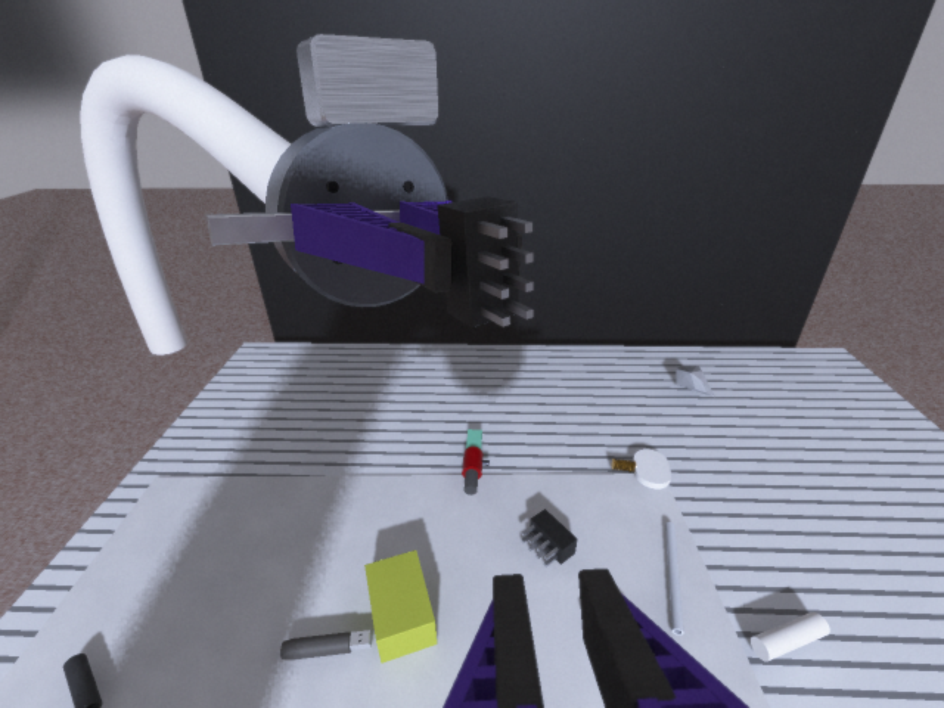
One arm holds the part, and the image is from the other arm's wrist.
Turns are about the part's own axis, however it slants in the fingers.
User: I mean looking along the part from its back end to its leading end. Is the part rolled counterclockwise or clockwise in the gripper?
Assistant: clockwise
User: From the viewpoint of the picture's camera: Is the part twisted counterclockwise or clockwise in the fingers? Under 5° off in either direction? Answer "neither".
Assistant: counterclockwise
